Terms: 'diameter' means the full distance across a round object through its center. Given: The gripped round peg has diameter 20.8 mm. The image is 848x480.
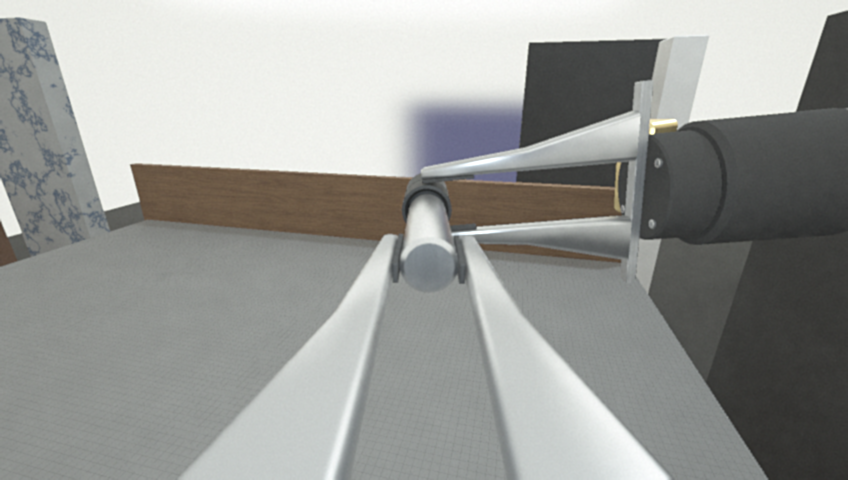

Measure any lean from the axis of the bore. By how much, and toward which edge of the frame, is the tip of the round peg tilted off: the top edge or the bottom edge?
2° toward the bottom edge
